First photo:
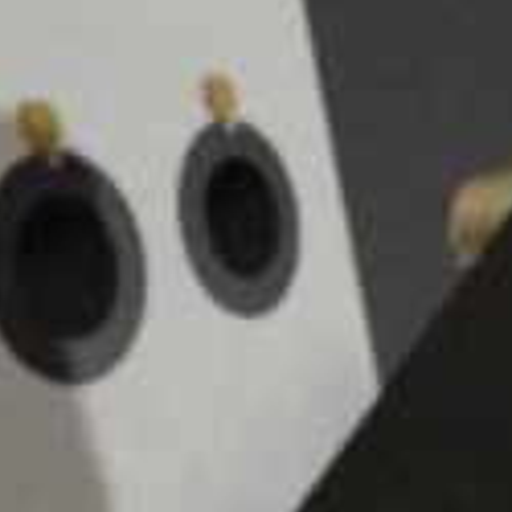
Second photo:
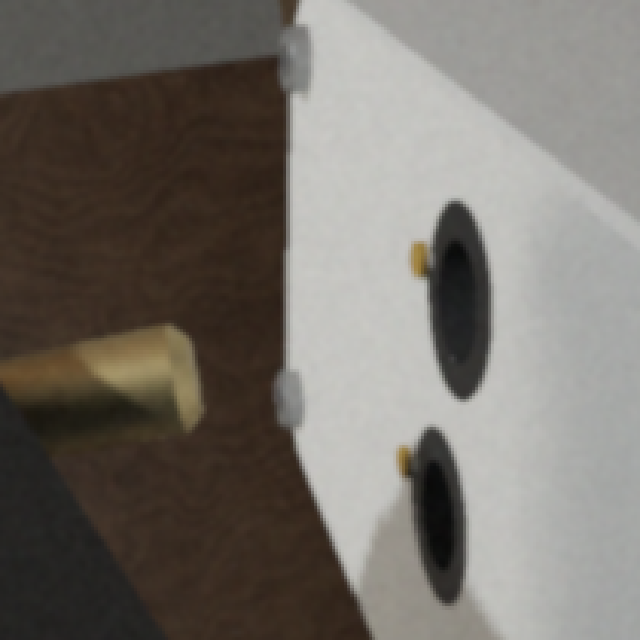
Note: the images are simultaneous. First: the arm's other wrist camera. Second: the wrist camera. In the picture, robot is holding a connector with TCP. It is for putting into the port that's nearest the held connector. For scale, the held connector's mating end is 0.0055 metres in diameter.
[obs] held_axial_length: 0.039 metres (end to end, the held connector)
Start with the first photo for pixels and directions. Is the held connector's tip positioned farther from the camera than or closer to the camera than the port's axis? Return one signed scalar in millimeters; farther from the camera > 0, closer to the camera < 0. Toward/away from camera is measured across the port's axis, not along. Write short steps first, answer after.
The first photo: tip at (478, 239), port at (241, 217)
The second photo: tip at (194, 375), port at (457, 301)
Let g be the gap along the axis, d the offset away from the first photo's camera, and s the offset downward in the first photo
s ≈ 2.4 mm
In the first photo it looks 9.8 mm out along the axis: 0.83 g + 0.56 d - 0.01 s = 9.8
In the second photo it looks 2.2 mm across the axis (down is positive): -0.86 d + 0.5 s = 2.2
Solving: g = 12.6 mm, d = -1.2 mm
So: -1.2
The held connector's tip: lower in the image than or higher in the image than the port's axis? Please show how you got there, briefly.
Tip at (478, 239), port at (241, 217)
Gap along the axis ≈ 12.7 mm
Pushed straight in, it lands at (234, 270)
Its miss has a component of 50.8 px down in the image
Scale that way ≈ 21.05 px/mm
Offset = 50.8 / 21.05 = 2.4 mm
So: lower
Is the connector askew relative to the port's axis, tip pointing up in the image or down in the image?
down
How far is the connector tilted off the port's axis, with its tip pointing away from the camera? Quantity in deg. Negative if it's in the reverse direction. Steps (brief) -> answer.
If it were straight, the connector would be seen about 63° from end-on
It's seen about 53° from end-on
Its back end leans 63 - 53 = 10° closer to the camera, so its tip points farther from the camera
So: 10
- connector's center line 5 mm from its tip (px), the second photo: (94, 395)
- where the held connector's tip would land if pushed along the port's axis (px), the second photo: (470, 348)
